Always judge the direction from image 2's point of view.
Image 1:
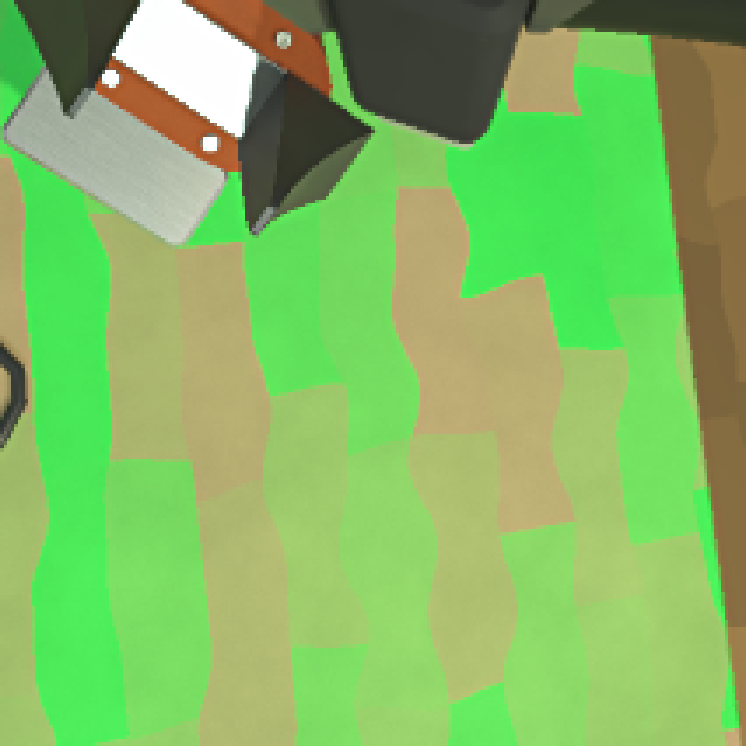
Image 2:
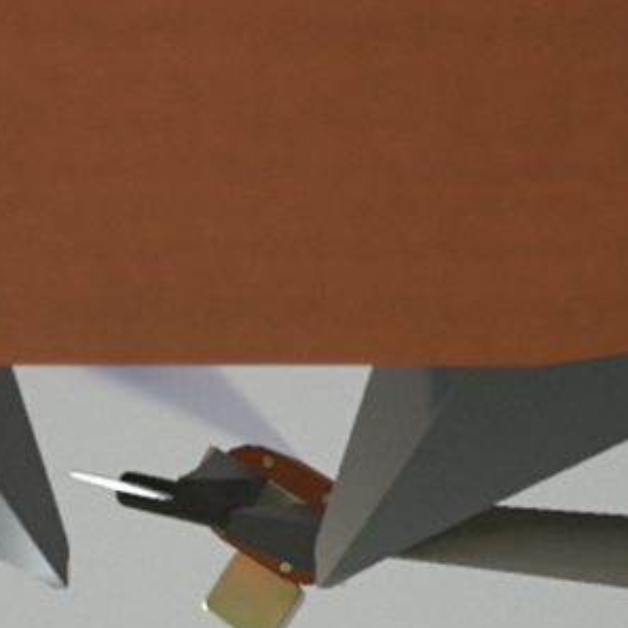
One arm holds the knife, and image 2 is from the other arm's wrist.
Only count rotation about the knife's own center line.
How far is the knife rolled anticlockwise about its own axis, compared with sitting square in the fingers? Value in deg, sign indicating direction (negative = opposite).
+19
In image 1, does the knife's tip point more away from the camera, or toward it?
away
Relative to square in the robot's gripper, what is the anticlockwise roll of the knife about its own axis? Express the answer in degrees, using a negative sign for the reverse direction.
+19
